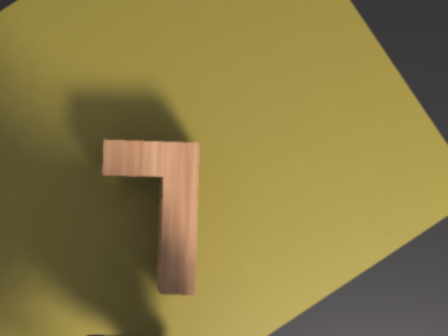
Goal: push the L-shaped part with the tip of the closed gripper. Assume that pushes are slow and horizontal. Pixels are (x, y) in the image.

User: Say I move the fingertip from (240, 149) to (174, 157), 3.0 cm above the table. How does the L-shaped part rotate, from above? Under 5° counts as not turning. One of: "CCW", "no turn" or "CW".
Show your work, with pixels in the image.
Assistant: In the image, it goes mostly left.
The center of mass is at (164, 200).
The push's line passes above the center of mass.
Pushing left, above the center of mass, turns it counterclockwise.
Answer: CCW
